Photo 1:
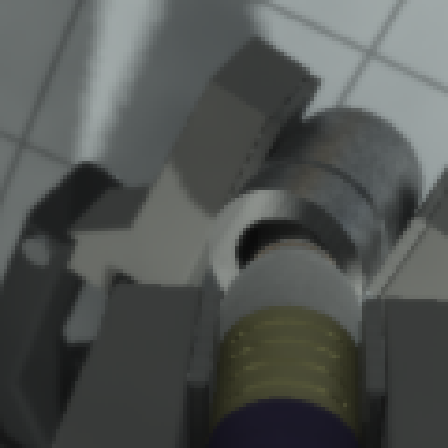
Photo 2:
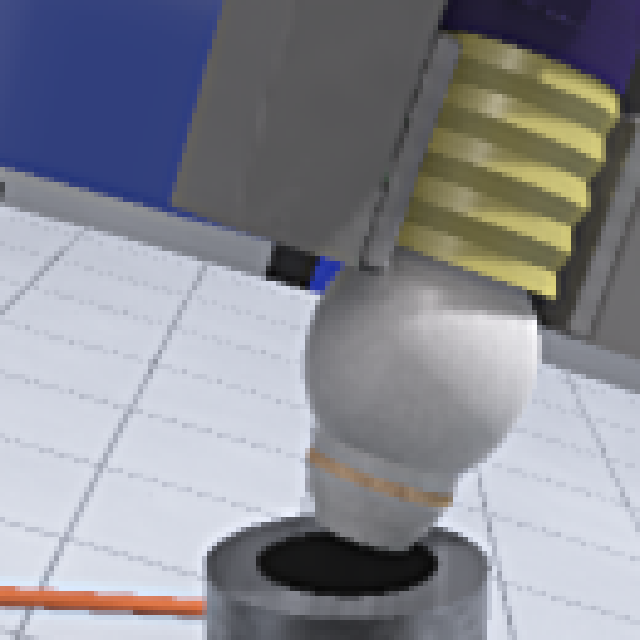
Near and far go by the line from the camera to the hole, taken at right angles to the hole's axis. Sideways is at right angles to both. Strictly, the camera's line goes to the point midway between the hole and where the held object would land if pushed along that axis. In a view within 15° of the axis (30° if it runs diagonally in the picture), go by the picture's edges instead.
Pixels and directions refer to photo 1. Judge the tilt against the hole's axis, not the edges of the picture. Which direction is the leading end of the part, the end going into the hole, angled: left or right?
left

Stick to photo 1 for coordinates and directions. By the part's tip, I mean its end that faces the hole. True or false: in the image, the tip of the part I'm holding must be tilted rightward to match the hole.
True

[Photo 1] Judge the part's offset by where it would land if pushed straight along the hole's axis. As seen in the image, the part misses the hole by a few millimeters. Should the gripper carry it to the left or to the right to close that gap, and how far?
To the left, 0.7 mm

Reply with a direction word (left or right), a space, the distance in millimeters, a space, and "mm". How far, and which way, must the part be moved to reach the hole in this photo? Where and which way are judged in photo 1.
left 0.7 mm

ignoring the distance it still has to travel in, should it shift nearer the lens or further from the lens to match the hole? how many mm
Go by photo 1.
further from the lens, 1.9 mm
